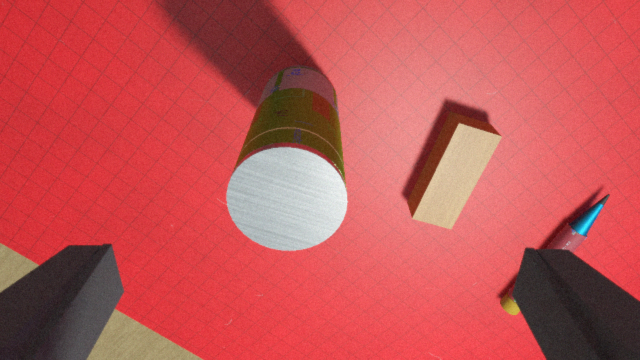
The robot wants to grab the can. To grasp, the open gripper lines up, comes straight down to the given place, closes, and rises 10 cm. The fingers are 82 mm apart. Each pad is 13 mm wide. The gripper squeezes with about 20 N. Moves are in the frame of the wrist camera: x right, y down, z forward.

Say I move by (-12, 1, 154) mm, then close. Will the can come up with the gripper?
No.
